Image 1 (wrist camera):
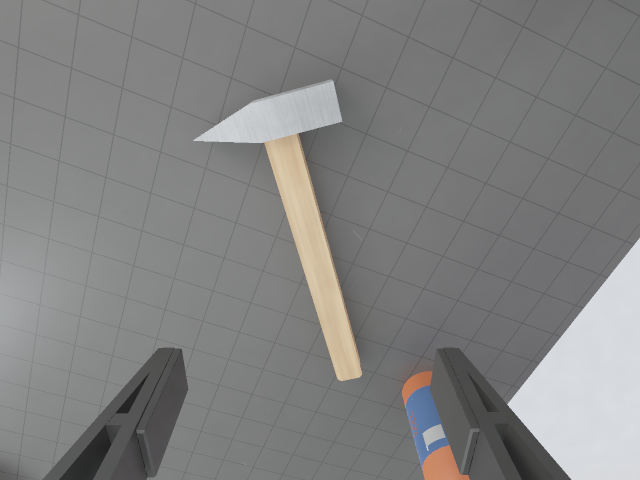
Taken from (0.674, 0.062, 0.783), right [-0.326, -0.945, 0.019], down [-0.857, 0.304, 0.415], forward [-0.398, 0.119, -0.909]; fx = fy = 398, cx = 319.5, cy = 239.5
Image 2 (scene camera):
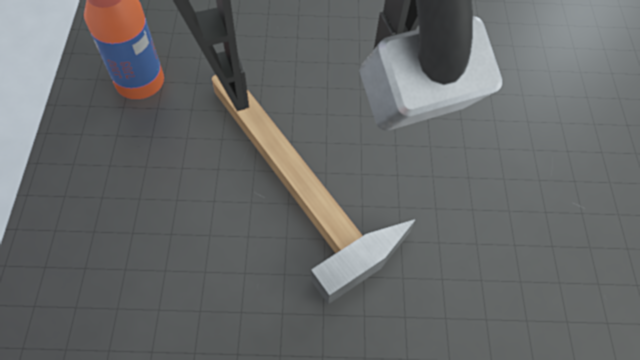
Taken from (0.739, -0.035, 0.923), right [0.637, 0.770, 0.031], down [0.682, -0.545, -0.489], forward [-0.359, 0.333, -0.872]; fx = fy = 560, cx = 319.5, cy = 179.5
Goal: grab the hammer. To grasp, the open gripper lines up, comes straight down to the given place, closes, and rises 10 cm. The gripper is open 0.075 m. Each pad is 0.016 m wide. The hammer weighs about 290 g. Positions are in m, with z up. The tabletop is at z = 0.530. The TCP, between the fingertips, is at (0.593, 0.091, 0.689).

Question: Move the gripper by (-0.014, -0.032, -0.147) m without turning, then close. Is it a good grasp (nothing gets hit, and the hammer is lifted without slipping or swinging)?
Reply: No.

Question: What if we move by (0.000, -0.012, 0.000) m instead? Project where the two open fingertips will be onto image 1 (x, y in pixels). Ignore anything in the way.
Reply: (222, 358) and (471, 357)

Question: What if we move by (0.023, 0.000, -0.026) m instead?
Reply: (176, 266) and (397, 267)

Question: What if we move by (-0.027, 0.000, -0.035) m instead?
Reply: (240, 356) and (423, 356)

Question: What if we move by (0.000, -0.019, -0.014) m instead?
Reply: (250, 323) and (476, 323)

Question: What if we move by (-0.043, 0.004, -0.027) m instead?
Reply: (244, 400) and (427, 400)

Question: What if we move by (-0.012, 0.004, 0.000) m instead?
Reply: (190, 399) and (427, 398)

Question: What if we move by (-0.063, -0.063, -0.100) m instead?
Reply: (386, 296) and (515, 297)

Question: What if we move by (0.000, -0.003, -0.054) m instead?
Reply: (227, 276) and (403, 277)
